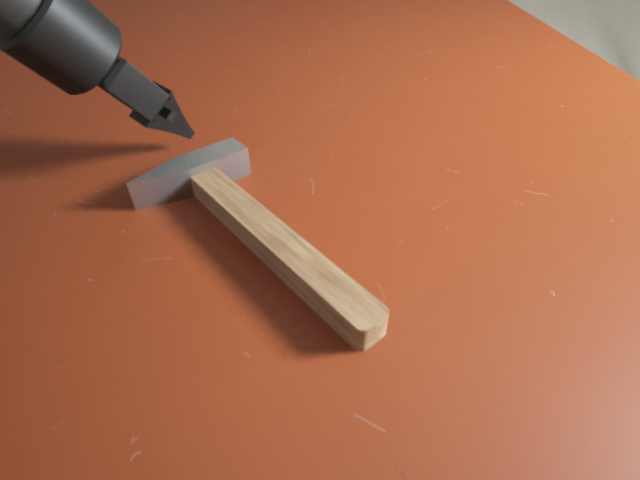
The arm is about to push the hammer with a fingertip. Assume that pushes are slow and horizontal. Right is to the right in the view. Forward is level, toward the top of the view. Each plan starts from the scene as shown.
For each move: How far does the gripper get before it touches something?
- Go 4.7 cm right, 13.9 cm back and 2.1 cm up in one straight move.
About 5.1 cm
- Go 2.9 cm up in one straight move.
All the way
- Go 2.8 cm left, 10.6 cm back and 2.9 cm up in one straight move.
All the way
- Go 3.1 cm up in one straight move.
All the way
